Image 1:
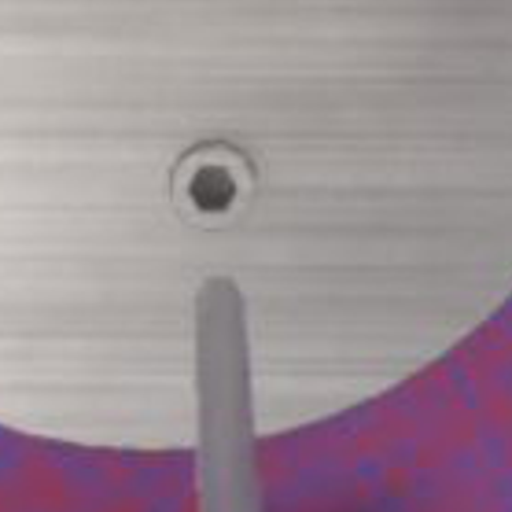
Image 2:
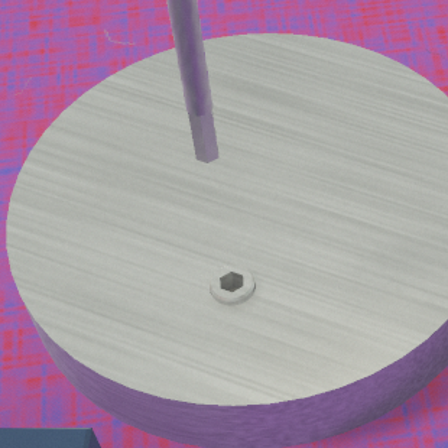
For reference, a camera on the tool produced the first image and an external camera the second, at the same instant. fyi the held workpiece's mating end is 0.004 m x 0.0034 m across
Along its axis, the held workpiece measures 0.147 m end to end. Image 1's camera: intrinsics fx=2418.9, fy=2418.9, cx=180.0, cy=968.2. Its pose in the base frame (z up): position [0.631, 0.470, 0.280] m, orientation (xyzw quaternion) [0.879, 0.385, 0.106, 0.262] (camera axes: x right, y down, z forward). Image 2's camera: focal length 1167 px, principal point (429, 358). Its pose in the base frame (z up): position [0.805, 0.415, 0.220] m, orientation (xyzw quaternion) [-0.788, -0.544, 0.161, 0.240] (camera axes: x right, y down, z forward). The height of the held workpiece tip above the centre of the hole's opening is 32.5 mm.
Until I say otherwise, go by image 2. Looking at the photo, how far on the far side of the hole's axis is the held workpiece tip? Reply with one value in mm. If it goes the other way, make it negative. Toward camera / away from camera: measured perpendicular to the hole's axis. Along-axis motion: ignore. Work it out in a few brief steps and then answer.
Image 2: leading end at (207, 155), hole at (231, 281)
Image 1: leading end at (219, 297), hole at (212, 189)
Let g be the gap along the axis, d the offset away from image 2's camera, and s the offset to the right in image 2
s ≈ 0.6 mm
In image 2 it looks 19.8 mm out along the axis: 0.62 g + 0.78 d = 19.8
In image 1 it looks 8.3 mm out along the axis: 0.26 g - 0.77 d - 0.59 s = 8.3
Solving: g = 32.3 mm, d = -0.3 mm
Answer: -0.3
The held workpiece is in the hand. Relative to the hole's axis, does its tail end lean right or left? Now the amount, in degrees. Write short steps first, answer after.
Leading end at (207, 155)
20 mm back along its center line: (190, 53)
If it were straight, that would be at (186, 56)
The difference has a component of 5.0 px right
At about 7.19 px/mm, that's 5.0 / 7.19 = 0.7 mm
Its tail end leans asin(0.7 / 20) = 2° that way, so its leading end points left
Answer: Right, 2°
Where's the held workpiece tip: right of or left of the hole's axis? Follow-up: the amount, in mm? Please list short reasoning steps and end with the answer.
Leading end at (207, 155), hole at (231, 281)
Gap along the axis ≈ 32.5 mm
Pushed straight in, it lands at (235, 282)
Its miss has a component of 3.1 px right
Scale that way ≈ 5.68 px/mm
Offset = 3.1 / 5.68 = 0.5 mm
Answer: Right, 0.5 mm
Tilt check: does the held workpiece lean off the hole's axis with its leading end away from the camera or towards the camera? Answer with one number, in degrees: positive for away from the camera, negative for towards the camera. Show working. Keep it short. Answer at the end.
If it were straight, the held workpiece would be seen about 44° from end-on
It's seen about 46° from end-on
Its tail end leans 46 - 44 = 2° away from the camera, so its leading end points towards the camera
Answer: -2
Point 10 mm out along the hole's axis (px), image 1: (212, 219)
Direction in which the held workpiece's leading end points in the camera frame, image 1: [0.00, -0.51, 0.86]
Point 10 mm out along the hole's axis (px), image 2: (223, 246)
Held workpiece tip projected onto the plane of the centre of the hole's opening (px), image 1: (219, 188)
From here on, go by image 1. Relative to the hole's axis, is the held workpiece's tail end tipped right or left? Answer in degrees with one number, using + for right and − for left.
1
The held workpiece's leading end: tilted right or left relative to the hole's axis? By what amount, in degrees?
Left, 1°
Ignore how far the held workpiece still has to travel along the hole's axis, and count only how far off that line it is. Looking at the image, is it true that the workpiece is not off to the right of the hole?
No
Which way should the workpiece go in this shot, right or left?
It should go left.
